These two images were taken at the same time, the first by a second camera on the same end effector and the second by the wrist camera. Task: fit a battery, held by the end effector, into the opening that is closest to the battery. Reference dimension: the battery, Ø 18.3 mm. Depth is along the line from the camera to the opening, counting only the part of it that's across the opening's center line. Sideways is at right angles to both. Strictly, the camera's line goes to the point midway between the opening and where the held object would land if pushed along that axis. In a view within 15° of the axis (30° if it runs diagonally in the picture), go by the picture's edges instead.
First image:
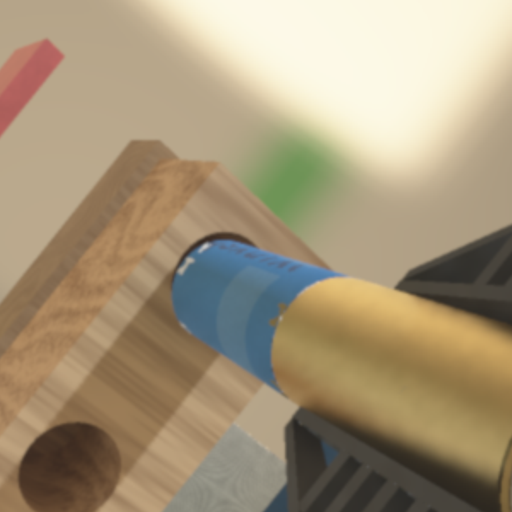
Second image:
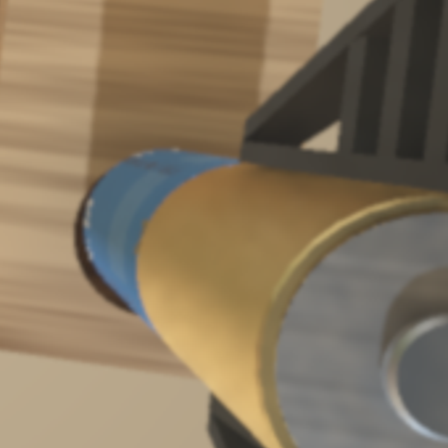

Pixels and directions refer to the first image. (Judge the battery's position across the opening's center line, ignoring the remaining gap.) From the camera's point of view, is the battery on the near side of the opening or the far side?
The near side.

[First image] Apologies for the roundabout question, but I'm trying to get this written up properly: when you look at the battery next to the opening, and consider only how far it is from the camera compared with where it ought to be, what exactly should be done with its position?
Move it farther from the camera

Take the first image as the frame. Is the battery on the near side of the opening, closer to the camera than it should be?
Yes

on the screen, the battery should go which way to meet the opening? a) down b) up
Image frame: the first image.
b

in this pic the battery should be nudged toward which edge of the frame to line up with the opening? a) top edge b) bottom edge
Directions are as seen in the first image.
a

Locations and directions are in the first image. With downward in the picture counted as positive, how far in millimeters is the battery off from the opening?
+1.2 mm
